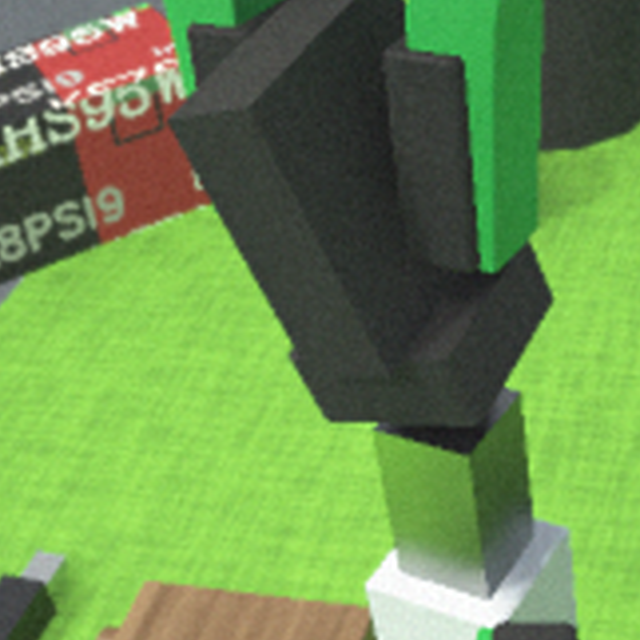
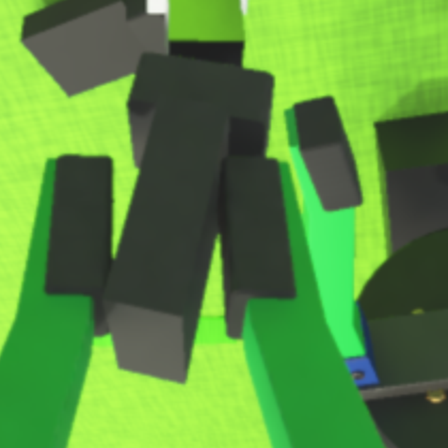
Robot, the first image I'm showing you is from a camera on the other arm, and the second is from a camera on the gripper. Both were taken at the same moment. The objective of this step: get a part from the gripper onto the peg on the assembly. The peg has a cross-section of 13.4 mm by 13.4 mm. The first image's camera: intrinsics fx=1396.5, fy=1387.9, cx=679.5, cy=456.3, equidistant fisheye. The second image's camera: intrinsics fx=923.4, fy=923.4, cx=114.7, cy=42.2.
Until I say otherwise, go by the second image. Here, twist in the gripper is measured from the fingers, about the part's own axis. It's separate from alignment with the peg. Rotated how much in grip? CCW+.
+3.7°

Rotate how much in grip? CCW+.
-3.7°

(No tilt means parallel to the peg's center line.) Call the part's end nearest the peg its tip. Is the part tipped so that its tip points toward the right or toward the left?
Its tip points toward the right.

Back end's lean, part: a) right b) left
b

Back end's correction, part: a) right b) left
a

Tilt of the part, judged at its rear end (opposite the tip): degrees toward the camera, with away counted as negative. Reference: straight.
-7.1°

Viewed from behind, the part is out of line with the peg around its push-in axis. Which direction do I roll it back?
Clockwise

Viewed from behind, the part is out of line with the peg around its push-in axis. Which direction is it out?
Counterclockwise

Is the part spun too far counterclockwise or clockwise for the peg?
Counterclockwise
